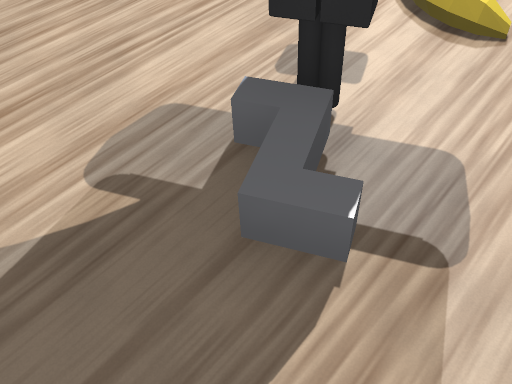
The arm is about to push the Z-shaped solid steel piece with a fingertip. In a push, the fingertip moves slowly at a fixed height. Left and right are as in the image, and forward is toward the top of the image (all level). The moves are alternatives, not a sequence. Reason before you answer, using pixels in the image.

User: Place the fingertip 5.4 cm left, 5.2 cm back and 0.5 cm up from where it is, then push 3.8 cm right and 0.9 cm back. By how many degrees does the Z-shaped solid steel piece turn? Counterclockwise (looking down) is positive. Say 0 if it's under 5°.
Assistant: Center of mass: (290, 158)
Path: (204, 163) to (293, 174)
Looking along the push, its line passes 0.9 cm right of the center of mass.
Pushing on the right turns it counterclockwise.
Answer: 28

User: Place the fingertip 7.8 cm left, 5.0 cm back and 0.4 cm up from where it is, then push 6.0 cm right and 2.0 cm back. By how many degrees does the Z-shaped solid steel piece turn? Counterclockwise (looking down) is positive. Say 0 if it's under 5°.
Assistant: Center of mass: (290, 158)
Path: (149, 164) to (288, 194)
Looking along the push, its line passes 1.8 cm right of the center of mass.
Pushing on the right turns it counterclockwise.
Answer: 29

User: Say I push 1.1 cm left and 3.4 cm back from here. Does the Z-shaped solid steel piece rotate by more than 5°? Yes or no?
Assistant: Center of mass: (290, 158)
Path: (317, 100) to (299, 144)
Looking along the push, its line passes 0.1 cm right of the center of mass.
That leaves almost no lever to turn it.
Answer: No

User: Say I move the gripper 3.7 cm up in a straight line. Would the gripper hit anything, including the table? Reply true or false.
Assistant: Path of the gripper's tip: (317, 100) to (322, 32)
Height above the table: 0.6 cm to 4.4 cm
Nothing is in the way.
Answer: false

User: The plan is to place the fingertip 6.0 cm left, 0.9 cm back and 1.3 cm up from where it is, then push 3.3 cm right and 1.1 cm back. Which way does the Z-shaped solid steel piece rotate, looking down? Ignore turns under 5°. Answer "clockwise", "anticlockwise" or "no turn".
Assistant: Center of mass: (290, 158)
Path: (195, 92) to (263, 104)
Looking along the push, its line passes 2.6 cm left of the center of mass.
Pushing on the left turns it clockwise.
Answer: clockwise

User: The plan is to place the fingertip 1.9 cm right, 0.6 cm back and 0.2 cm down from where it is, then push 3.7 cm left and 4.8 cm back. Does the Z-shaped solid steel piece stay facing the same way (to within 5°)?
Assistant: Center of mass: (290, 158)
Path: (355, 109) to (285, 177)
The line of the push goes through the center of mass.
The fingertip meets that side 37° from head-on, so it slides along it, and the force ends up right of the center of mass.
That turns it counterclockwise.
Answer: No

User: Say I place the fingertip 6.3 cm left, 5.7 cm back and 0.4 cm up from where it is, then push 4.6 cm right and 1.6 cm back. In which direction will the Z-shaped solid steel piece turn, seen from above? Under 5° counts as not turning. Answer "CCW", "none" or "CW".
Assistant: Center of mass: (290, 158)
Path: (181, 175) to (291, 199)
Looking along the push, its line passes 2.0 cm right of the center of mass.
Pushing on the right turns it counterclockwise.
Answer: CCW

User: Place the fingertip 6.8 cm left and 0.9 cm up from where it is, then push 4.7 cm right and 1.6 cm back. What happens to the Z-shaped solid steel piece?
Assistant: Center of mass: (290, 158)
Path: (182, 88) to (277, 104)
Looking along the push, its line passes 3.2 cm left of the center of mass.
Pushing on the left turns it clockwise.
Answer: It slides, and turns clockwise by about 20° (seen from above).
